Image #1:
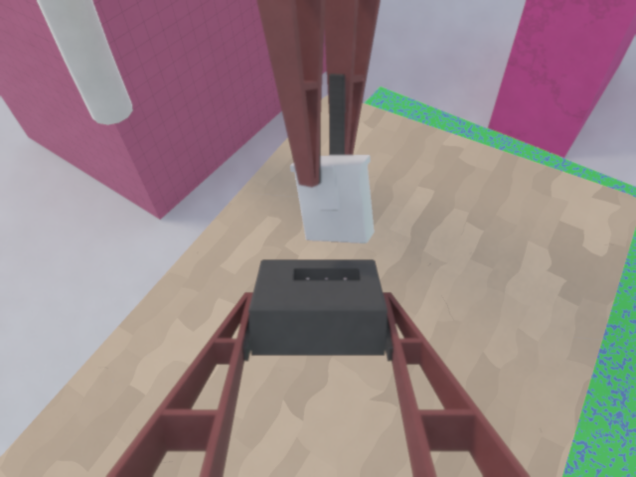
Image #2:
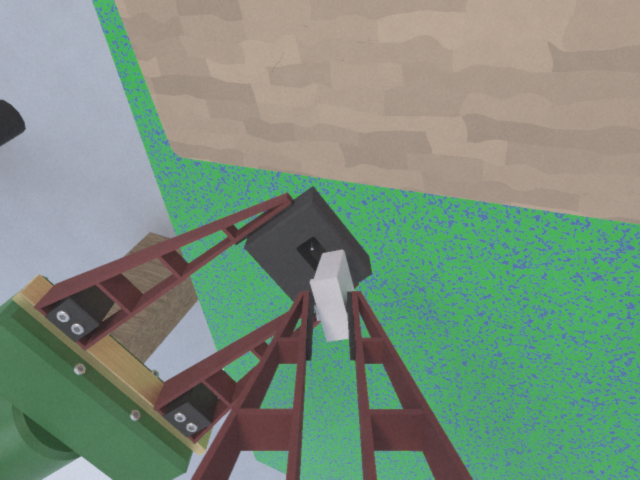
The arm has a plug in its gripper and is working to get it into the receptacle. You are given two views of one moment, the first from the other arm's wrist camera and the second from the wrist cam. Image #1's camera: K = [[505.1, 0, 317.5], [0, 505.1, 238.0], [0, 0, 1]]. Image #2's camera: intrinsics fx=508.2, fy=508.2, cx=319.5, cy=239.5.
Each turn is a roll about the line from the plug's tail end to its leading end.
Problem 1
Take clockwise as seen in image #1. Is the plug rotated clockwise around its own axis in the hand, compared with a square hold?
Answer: No

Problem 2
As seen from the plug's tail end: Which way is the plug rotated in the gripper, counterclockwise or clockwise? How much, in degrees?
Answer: Counterclockwise, 14°

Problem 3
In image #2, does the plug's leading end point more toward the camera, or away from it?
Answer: Away
